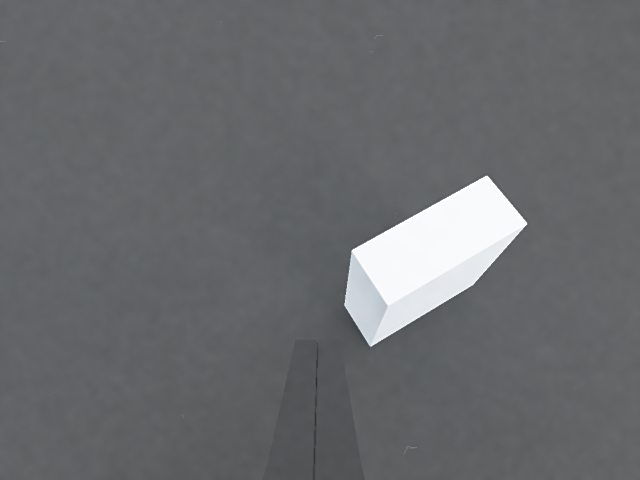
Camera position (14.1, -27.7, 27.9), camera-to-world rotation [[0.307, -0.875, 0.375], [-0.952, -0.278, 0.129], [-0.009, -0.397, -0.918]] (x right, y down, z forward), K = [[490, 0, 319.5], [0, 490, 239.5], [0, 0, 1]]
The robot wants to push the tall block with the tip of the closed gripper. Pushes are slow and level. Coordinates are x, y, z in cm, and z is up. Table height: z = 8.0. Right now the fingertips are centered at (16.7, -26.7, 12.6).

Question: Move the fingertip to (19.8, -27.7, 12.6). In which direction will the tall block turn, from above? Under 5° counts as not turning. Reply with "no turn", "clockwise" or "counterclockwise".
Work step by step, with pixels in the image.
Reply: The push goes from (317, 353) to (374, 271).
In the image, it goes mostly up.
The center of mass is at (422, 270). Projected to the push's height, it's at (430, 254).
The push's line passes left of the center of mass.
Pushing up, left of the center of mass, turns it clockwise.
Answer: clockwise

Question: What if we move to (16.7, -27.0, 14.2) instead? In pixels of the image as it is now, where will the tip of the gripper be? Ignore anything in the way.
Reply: (328, 347)

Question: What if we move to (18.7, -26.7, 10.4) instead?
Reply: (335, 312)
